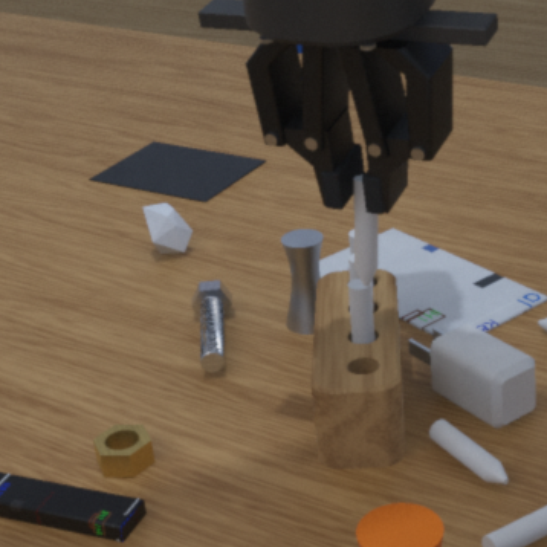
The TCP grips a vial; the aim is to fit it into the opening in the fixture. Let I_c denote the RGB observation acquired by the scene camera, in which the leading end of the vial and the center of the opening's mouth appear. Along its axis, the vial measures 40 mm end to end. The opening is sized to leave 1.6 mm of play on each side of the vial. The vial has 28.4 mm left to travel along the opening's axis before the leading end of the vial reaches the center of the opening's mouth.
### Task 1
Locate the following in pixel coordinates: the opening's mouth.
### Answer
(363, 365)
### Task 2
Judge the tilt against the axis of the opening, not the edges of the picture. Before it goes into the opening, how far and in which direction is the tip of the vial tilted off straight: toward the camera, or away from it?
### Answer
6° toward the camera
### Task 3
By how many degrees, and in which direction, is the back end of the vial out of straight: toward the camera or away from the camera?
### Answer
6°, away from the camera
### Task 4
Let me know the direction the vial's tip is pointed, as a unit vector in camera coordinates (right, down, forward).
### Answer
[0.00, 0.94, 0.35]
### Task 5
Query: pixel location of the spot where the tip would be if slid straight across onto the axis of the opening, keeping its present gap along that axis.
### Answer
(358, 296)
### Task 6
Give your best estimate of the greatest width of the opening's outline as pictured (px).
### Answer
32
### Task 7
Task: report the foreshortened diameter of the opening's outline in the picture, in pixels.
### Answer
17
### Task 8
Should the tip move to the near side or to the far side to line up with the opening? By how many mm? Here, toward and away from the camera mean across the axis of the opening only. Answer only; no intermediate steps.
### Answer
8 mm to the near side
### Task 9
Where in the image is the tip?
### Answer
(366, 285)
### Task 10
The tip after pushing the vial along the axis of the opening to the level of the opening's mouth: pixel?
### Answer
(371, 353)
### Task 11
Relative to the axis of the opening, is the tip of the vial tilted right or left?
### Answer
left
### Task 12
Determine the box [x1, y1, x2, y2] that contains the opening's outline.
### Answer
[347, 356, 379, 374]
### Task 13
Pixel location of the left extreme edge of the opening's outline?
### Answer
(347, 366)
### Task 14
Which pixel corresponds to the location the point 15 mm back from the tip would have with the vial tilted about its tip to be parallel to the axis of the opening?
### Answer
(363, 247)
